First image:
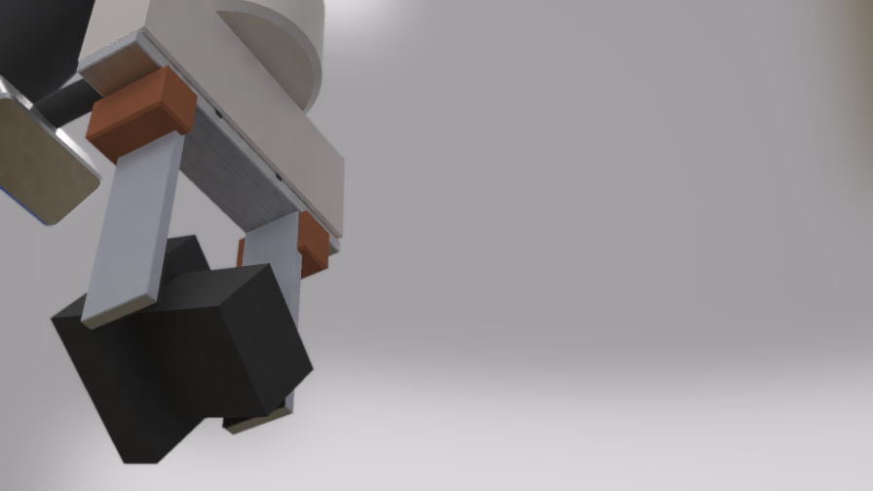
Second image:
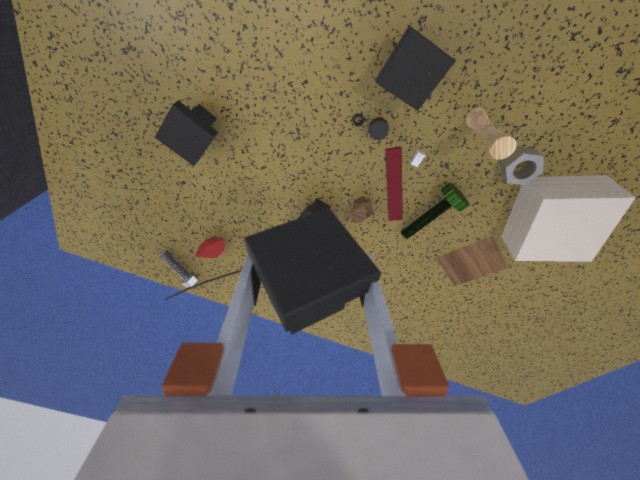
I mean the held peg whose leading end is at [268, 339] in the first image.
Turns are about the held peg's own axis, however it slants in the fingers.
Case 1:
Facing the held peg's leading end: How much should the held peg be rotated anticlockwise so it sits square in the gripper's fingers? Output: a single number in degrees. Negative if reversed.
28
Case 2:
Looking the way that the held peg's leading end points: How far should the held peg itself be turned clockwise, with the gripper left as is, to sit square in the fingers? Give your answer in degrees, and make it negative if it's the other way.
28
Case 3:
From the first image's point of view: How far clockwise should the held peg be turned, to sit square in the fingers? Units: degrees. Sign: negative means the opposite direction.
-28
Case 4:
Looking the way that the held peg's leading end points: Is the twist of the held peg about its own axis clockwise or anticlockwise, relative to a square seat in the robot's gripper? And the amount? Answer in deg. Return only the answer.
28° anticlockwise
